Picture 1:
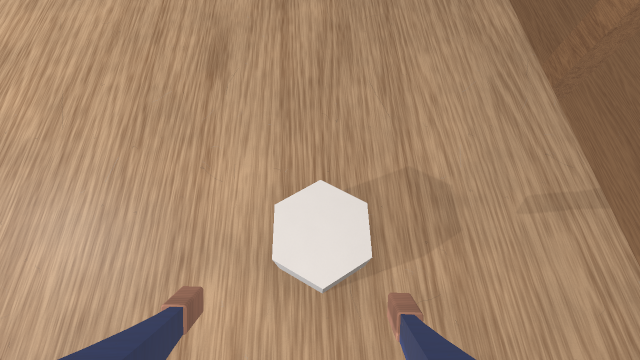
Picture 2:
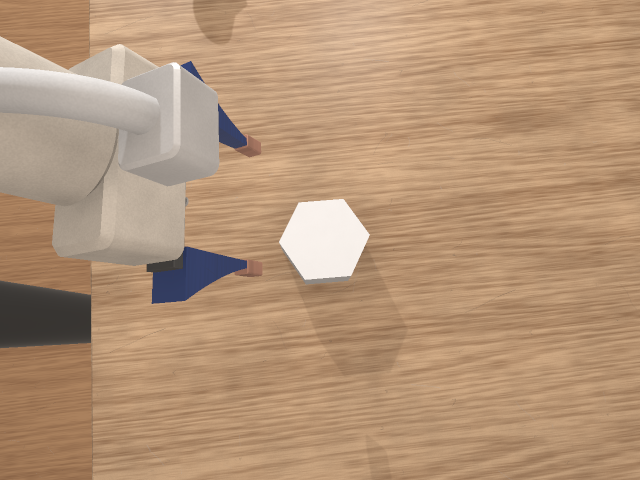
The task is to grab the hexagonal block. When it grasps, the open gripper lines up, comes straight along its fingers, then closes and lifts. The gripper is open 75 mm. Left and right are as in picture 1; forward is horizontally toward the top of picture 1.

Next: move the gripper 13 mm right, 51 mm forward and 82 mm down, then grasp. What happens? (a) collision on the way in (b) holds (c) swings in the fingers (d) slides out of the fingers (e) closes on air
b
